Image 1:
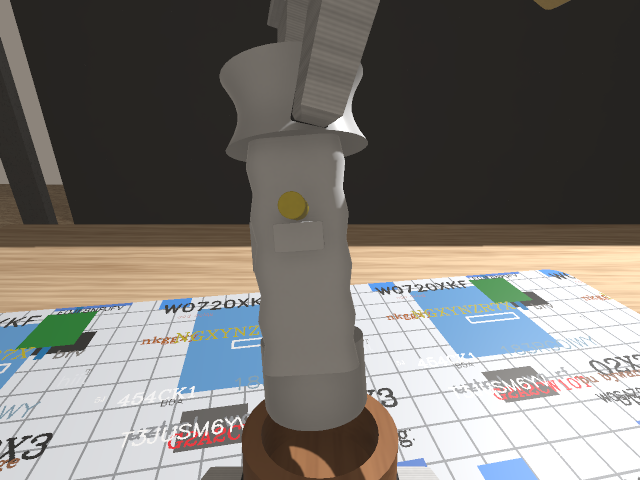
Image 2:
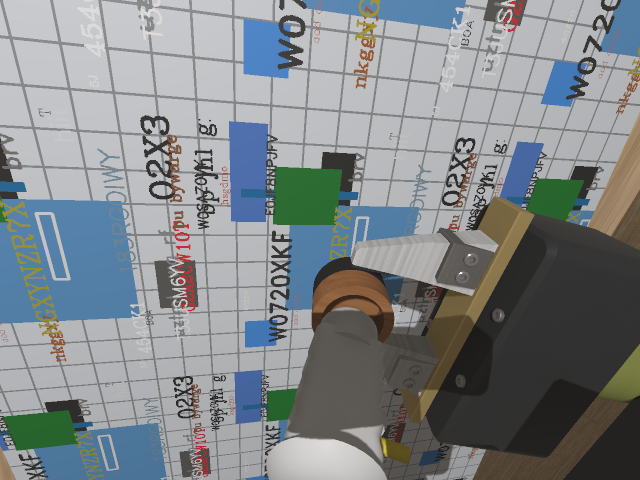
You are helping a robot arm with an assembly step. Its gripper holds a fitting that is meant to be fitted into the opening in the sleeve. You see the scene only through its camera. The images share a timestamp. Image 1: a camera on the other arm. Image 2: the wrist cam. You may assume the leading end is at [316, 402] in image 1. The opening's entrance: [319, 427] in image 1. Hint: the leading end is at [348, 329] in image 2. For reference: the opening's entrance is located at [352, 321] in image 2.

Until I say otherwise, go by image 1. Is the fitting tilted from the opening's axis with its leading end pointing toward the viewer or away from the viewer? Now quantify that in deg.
Toward, 9°
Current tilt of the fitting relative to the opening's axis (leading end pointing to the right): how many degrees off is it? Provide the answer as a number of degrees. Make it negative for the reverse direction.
4
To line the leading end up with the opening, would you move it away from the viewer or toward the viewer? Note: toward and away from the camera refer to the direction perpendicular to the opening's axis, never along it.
Toward
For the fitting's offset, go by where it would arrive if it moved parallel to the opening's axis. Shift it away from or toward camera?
Toward
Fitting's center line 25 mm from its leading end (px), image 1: [307, 283]
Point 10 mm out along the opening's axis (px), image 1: [319, 383]
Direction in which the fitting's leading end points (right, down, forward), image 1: [0.07, 1.00, 0.03]
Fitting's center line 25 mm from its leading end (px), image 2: [340, 383]
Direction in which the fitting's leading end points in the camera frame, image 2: [0.18, -0.42, 0.89]
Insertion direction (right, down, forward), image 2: [0.01, -0.39, 0.92]
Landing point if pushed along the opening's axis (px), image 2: [347, 321]
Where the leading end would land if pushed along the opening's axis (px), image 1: [316, 421]
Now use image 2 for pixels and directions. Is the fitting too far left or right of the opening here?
left
